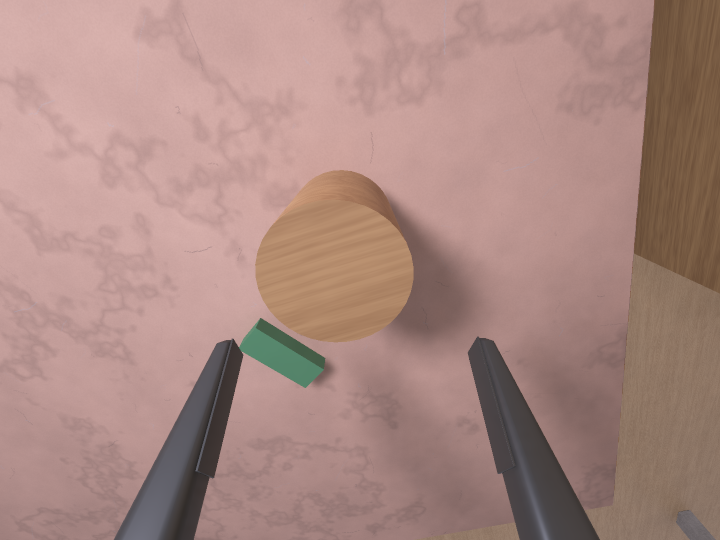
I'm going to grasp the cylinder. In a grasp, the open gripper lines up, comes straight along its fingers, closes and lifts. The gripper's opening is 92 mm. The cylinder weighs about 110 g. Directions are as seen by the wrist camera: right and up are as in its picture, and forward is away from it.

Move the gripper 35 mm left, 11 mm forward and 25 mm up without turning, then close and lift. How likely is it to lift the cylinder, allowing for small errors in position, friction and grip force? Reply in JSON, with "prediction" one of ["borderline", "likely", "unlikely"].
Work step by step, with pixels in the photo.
Open fingertips: [165, 283] and [380, 281]
Their height above the table: 55 mm
Way in: a finger hits the cylinder at [384, 325].
Answer: {"prediction": "unlikely"}
